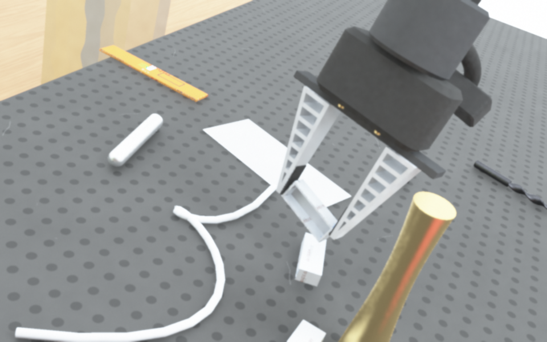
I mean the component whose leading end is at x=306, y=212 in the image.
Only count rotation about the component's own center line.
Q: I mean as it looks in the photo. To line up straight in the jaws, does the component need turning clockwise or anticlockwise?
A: Anticlockwise
